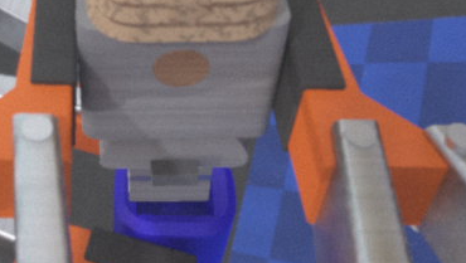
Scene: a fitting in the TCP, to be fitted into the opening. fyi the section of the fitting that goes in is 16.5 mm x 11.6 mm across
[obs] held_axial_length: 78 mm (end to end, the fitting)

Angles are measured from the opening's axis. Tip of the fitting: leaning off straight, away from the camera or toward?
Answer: Toward
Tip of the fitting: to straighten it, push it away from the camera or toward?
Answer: Away
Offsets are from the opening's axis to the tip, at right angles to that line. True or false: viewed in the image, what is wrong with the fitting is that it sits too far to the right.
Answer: False
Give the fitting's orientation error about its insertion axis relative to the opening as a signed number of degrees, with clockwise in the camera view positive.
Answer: -2°
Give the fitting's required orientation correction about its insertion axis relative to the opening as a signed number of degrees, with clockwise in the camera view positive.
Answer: 2°
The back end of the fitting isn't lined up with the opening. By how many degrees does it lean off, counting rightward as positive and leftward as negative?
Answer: -2°
